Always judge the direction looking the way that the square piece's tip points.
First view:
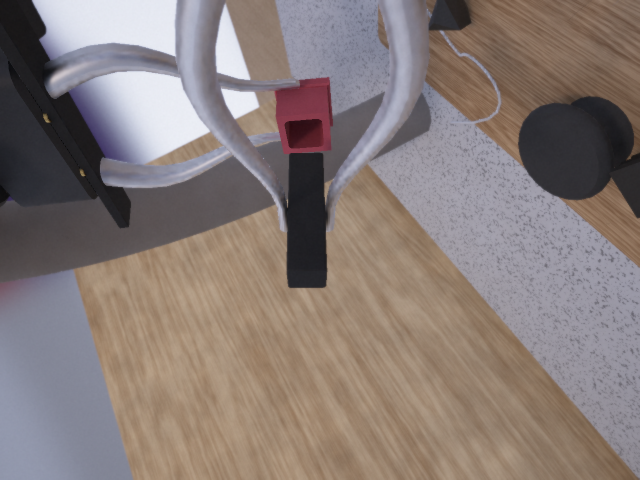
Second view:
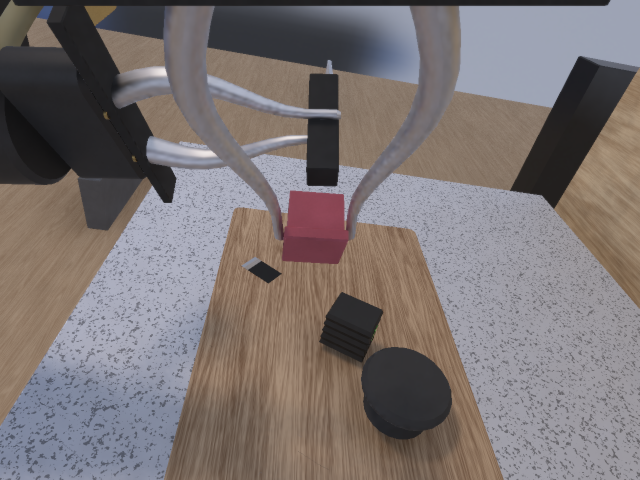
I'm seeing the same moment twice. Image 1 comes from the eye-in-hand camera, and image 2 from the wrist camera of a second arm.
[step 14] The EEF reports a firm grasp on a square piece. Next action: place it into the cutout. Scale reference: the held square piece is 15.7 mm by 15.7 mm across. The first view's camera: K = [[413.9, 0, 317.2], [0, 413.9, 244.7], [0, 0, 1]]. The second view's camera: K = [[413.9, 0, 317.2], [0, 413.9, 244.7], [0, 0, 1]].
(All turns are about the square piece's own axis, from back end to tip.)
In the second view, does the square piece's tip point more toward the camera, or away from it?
Toward
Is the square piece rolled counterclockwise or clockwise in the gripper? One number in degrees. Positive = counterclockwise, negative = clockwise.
0
